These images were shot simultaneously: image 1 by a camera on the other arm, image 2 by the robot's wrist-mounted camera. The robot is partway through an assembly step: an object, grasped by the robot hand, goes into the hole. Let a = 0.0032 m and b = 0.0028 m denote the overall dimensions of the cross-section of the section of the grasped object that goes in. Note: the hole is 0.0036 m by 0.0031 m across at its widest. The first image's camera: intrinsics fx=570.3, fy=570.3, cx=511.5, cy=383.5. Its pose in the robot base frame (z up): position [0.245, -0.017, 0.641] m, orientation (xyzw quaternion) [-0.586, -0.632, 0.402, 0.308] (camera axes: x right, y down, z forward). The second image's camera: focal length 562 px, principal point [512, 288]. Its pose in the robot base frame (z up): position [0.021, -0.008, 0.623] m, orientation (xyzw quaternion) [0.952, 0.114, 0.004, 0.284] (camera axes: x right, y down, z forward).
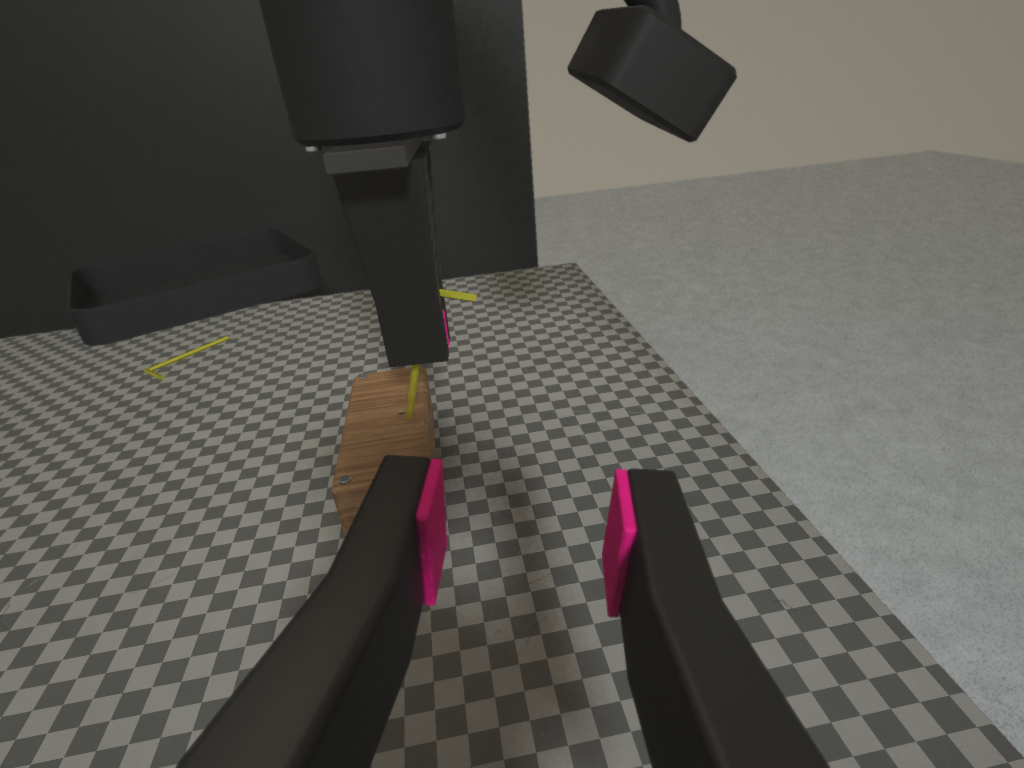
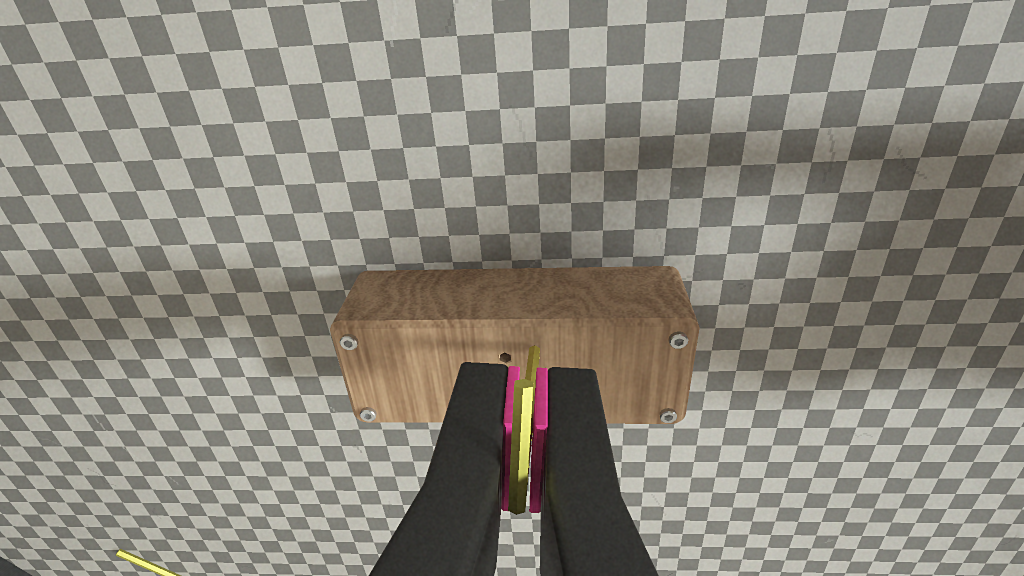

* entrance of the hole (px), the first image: [401, 413]
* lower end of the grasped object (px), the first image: [409, 418]
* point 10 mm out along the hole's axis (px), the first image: [397, 394]
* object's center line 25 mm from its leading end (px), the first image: [415, 367]
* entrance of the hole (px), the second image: [504, 358]
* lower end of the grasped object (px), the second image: [534, 350]
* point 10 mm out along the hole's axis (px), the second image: [502, 383]
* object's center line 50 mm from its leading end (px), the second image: [521, 465]
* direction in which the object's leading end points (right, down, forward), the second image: [0.08, -0.30, 0.95]
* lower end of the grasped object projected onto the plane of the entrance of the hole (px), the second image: [534, 346]
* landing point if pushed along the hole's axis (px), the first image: [410, 421]
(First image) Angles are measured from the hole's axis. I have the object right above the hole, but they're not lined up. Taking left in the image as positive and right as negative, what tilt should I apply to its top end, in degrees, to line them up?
15°
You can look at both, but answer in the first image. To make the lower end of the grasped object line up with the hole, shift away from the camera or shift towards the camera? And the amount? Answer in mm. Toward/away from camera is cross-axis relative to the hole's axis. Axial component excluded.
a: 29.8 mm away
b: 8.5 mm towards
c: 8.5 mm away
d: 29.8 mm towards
c
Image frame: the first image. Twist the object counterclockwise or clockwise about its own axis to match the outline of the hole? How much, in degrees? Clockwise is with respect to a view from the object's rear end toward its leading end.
counterclockwise, 4°
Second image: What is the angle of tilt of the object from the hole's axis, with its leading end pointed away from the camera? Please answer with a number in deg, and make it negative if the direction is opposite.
15
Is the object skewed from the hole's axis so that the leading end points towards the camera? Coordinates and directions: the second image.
no
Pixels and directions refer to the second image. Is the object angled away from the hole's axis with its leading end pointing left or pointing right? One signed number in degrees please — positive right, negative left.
2
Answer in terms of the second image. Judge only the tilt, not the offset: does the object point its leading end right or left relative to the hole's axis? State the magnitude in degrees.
right, 2°
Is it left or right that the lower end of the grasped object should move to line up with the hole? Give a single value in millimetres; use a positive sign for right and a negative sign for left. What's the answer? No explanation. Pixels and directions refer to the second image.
-7.7
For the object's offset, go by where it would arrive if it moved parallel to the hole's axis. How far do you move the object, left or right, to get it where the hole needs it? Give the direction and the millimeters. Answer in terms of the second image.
7.7 mm left
